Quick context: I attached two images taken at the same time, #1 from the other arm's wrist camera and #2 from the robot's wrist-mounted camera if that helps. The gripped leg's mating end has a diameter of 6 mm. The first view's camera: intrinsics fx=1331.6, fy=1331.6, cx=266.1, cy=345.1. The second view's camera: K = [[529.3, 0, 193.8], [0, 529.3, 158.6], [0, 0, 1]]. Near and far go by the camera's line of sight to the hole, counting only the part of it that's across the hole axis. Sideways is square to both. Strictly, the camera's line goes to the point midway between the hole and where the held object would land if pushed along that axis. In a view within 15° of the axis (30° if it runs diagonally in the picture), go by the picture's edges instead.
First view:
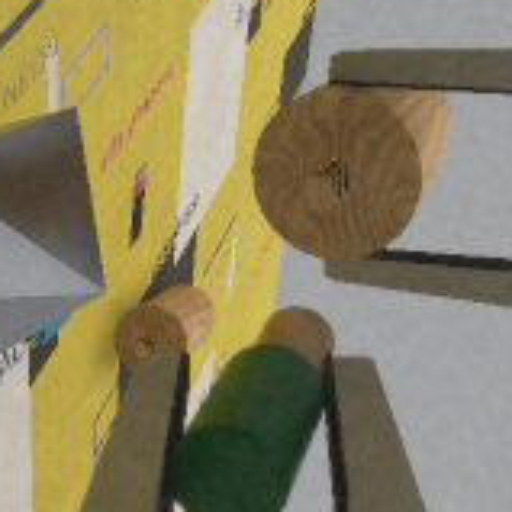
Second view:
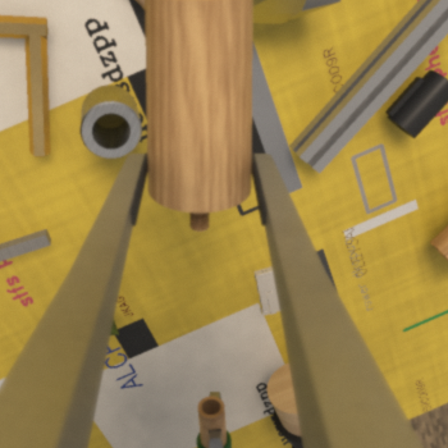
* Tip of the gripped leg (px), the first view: (319, 193)
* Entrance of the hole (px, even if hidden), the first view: (298, 341)
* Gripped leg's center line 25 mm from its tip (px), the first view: (348, 163)
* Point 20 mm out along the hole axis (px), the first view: (326, 283)
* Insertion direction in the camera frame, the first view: [-0.21, 0.38, -0.90]
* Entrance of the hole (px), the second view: (211, 406)
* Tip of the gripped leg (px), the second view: (199, 226)
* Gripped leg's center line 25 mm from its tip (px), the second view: (199, 150)
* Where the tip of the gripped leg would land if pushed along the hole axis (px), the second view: (212, 386)
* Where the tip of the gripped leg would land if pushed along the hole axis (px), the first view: (227, 339)
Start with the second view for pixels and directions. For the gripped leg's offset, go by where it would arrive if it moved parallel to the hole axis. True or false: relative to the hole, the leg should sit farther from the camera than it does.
False
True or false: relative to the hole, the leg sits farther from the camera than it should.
True
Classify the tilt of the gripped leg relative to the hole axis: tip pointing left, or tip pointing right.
Left
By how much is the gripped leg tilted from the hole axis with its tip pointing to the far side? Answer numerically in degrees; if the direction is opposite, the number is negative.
2
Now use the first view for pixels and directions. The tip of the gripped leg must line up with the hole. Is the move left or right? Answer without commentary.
Right
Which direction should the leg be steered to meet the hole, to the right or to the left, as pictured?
It should be steered to the right.
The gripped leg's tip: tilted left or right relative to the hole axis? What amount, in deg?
Left, 4 degrees
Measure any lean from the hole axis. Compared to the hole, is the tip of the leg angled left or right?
Left.
